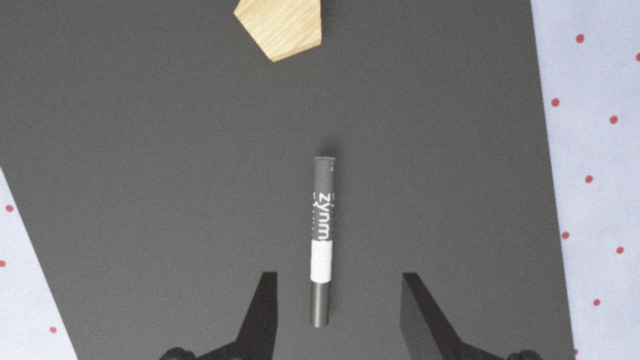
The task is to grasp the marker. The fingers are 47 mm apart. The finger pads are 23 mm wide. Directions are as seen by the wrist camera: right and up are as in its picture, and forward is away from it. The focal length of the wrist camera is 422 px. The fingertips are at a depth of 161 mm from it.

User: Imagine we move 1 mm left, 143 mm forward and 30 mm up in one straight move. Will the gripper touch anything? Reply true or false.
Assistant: false
